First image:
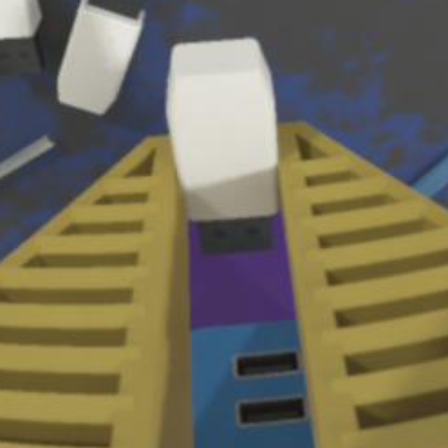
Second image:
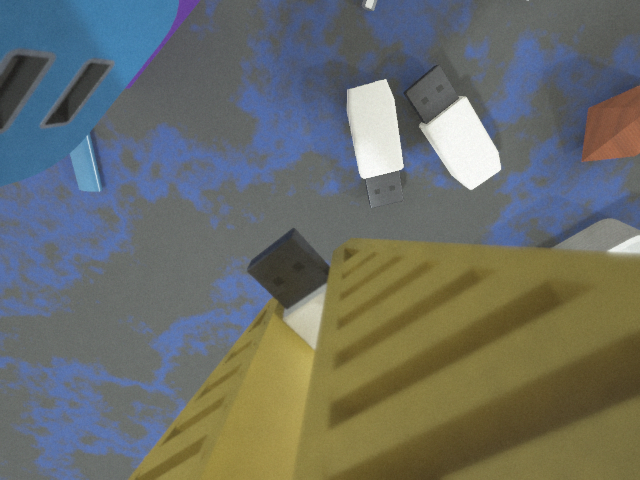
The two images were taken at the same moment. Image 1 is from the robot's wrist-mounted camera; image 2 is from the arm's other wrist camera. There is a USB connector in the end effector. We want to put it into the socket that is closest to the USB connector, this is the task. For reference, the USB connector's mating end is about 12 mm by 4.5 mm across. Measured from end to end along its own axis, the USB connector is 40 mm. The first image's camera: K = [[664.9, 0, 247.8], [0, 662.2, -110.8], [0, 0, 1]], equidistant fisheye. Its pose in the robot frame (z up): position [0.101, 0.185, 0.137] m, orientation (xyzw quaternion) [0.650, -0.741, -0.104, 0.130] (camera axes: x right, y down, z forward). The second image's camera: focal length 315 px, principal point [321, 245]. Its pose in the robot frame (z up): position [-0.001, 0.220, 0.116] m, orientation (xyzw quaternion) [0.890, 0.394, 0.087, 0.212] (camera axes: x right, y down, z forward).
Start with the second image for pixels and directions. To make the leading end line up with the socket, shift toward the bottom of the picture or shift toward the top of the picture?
down
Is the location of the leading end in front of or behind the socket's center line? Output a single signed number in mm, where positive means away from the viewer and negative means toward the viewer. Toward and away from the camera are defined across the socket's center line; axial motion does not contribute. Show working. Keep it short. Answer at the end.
The second image: leading end at [269, 248], socket at [77, 94]
The first image: leading end at [237, 243], socket at [267, 364]
Let g be the gap along the axis, d the offset away from the second image's camera, and s the offset downward in the second image
s ≈ -3.5 mm
In the second image it looks 35.5 mm out along the axis: 0.93 g + 0.37 d + 0.01 s = 35.5
In the first image it looks 21.6 mm out along the axis: 0.5 g + 0.75 d - 0.43 s = 21.6
Solving: g = 37.5 mm, d = 1.8 mm
Answer: 1.8
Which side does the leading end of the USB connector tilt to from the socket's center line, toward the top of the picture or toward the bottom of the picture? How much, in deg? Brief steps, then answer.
Leading end at [269, 248]
10 mm back along its center line: [303, 283]
If it were straight, that would be at [304, 281]
The difference has a component of 1.3 px toward the bottom of the picture
At about 4.91 px/mm, that's 1.3 / 4.91 = 0.3 mm
Its tail end leans asin(0.3 / 10) = 2° that way, so its leading end points toward the top of the picture
Answer: 2 deg up
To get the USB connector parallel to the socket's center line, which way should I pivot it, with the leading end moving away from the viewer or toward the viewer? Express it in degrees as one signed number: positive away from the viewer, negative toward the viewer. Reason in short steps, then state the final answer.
If it were straight, the USB connector would be seen about 103° from end-on
It's seen about 102° from end-on
Its tail end leans 103 - 102 = 1° toward the viewer, so its leading end points away from the viewer
Answer: -1
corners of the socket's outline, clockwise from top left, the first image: [236, 357], [296, 351], [299, 370], [237, 376]
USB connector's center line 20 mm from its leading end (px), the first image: [227, 162]
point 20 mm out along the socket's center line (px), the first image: [260, 313]
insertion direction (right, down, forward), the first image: [0.08, 0.94, 0.33]
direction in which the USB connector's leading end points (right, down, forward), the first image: [0.07, 0.93, 0.35]
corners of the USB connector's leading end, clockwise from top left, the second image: [250, 260], [294, 226], [291, 235], [245, 271]
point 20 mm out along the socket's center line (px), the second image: [184, 194]
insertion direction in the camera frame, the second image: [-0.65, -0.69, -0.33]
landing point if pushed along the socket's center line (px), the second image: [100, 83]
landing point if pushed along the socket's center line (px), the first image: [255, 352]
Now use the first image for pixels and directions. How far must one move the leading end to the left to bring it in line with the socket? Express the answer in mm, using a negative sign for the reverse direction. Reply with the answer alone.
-2.1
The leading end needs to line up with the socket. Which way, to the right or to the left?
right
